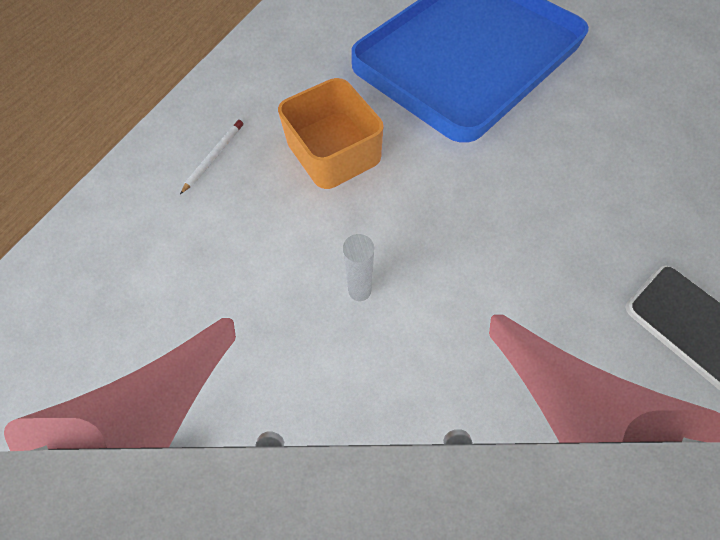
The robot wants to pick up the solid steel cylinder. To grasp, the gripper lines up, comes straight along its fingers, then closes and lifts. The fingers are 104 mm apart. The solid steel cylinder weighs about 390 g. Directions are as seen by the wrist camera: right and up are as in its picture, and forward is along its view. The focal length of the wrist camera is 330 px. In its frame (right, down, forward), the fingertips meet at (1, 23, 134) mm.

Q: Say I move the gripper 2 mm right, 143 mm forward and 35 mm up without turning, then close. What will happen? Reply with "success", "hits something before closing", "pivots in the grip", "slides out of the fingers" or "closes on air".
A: success
